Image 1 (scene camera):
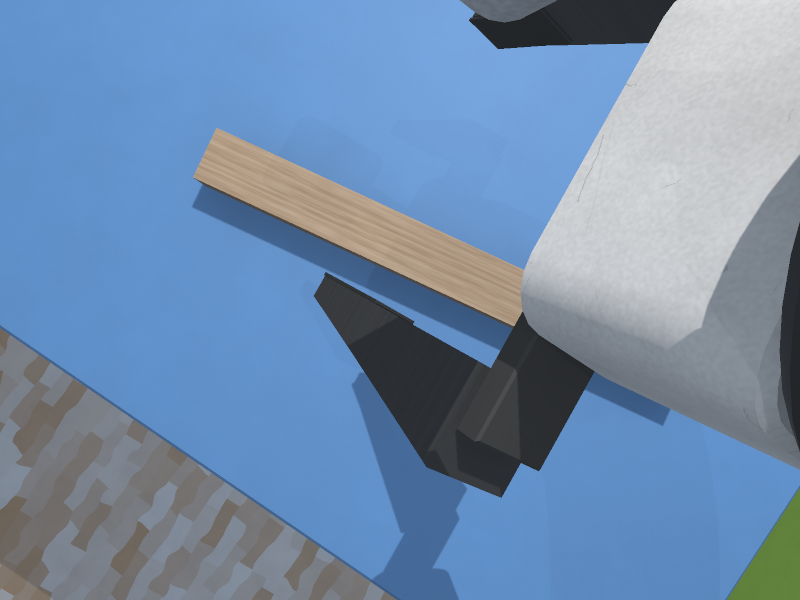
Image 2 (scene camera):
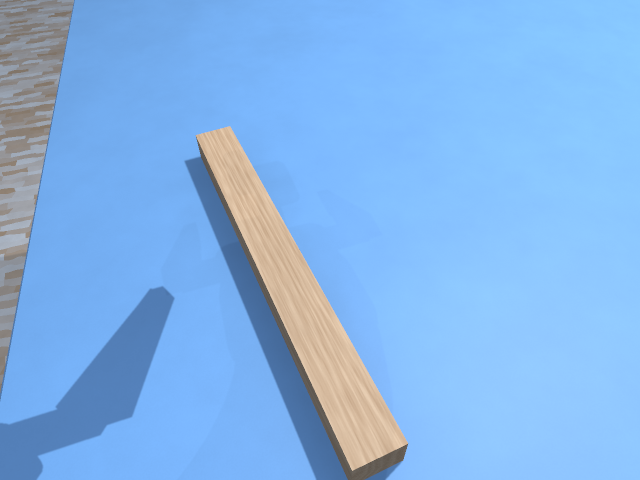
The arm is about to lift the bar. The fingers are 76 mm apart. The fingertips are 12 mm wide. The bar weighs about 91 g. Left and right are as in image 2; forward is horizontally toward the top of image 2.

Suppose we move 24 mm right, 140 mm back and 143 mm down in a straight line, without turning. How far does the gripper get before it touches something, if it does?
All the way
